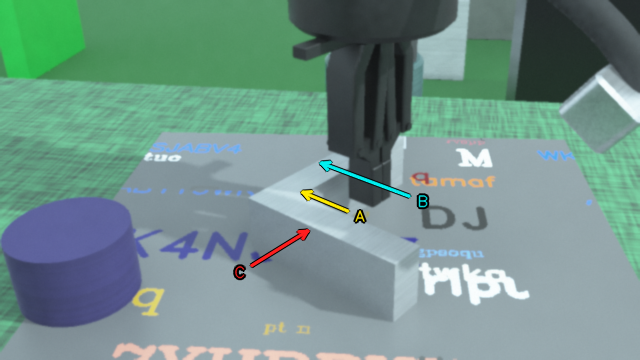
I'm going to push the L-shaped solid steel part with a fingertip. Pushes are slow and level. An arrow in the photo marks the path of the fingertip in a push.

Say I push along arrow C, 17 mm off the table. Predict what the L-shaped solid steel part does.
It slides along with almost no turn.
